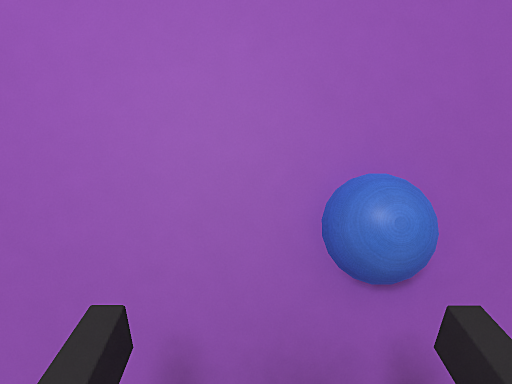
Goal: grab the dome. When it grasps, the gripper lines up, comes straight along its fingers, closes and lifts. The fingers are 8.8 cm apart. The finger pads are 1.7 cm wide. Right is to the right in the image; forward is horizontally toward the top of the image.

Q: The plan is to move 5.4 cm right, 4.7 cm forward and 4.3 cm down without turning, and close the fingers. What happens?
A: It slips out of the fingers as they lift.
